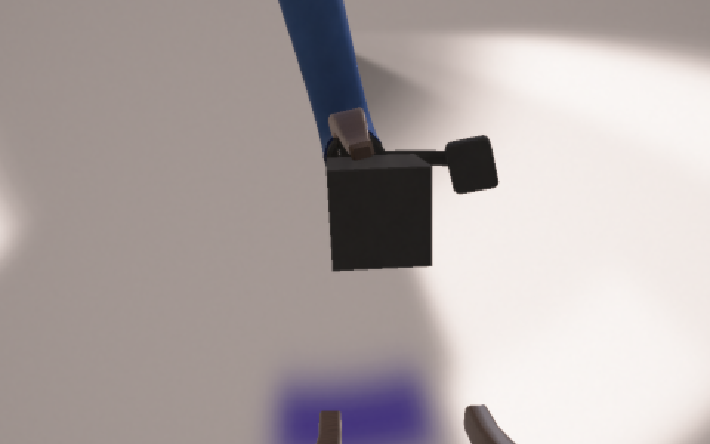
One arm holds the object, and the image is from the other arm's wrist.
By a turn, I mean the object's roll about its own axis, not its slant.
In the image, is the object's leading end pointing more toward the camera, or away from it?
Toward

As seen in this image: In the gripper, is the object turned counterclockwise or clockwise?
Clockwise
